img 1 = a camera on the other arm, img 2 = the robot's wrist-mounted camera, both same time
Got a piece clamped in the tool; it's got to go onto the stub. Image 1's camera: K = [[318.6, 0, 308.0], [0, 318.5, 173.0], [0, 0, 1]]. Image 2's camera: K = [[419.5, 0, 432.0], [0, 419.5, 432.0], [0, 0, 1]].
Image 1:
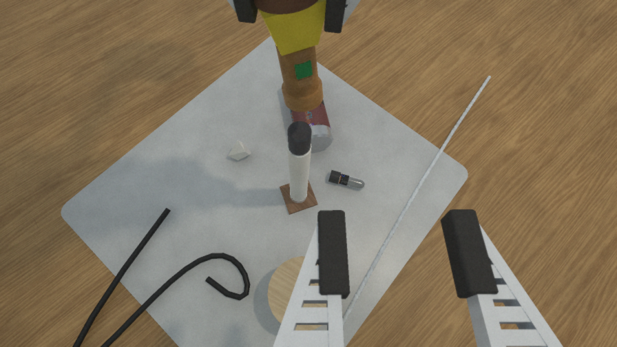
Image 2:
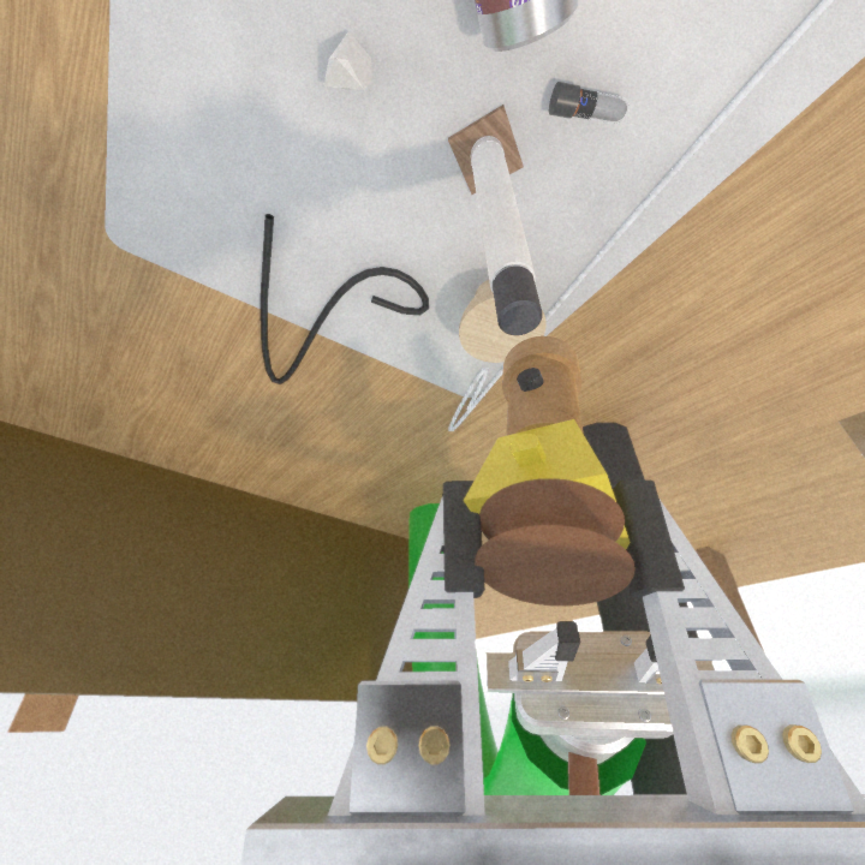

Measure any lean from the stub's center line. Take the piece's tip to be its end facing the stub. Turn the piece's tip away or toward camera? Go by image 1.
away
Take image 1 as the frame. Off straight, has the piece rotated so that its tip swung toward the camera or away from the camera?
Toward the camera
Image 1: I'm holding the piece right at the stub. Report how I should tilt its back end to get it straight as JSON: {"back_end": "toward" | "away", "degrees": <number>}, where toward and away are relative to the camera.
{"back_end": "toward", "degrees": 12.7}
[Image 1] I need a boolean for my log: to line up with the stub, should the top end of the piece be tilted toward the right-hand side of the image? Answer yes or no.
yes
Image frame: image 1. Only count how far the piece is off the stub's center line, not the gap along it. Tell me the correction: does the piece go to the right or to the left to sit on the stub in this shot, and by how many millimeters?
To the left, 2 millimeters
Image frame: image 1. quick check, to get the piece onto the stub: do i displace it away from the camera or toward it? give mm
toward the camera, 5 mm
